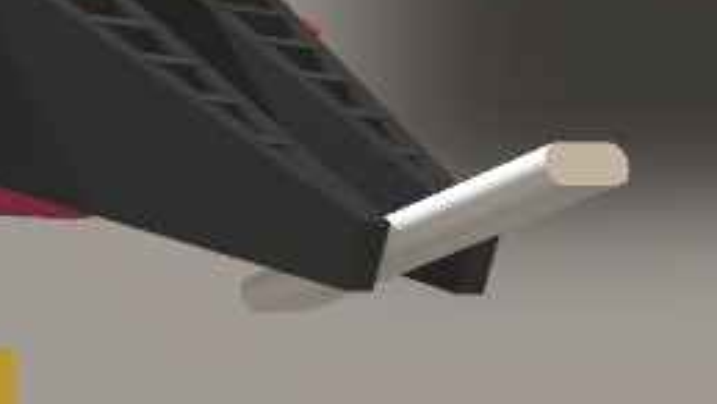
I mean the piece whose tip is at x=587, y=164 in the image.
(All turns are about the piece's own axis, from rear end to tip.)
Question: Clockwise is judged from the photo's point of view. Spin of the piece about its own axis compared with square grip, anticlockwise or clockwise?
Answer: Anticlockwise

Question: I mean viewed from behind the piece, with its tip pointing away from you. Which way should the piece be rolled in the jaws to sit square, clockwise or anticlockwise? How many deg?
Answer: Anticlockwise, 4°
